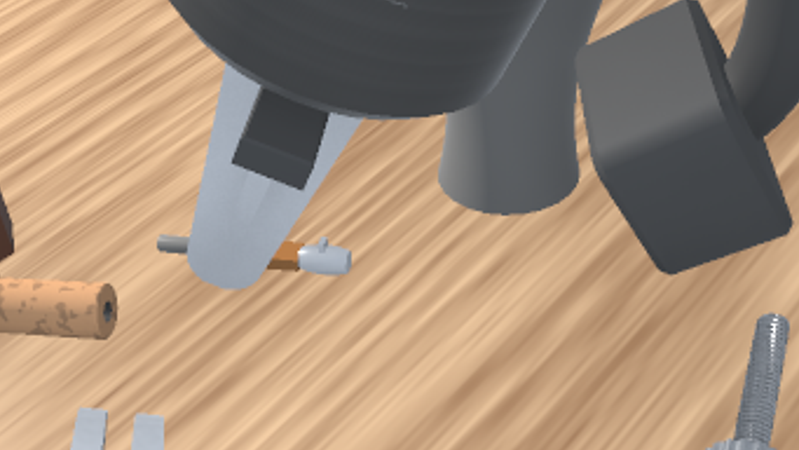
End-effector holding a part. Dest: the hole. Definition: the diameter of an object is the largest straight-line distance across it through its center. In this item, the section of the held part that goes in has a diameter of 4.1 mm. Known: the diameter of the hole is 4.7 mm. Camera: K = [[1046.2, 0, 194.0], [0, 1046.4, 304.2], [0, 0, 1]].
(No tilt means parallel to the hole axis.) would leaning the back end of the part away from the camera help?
yes
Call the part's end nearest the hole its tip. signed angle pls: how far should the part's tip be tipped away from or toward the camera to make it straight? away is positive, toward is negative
-4°
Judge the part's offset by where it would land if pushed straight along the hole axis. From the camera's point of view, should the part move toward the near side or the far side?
Toward the near side.
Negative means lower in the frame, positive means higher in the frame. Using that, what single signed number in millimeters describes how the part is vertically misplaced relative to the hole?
+16.0 mm
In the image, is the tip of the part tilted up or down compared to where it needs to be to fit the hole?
up
